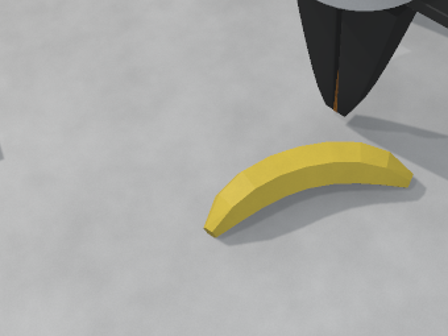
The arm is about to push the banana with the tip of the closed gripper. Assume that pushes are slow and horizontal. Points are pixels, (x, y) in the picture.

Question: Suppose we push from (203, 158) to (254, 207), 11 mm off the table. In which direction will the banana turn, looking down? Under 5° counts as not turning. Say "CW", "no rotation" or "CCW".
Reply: CCW
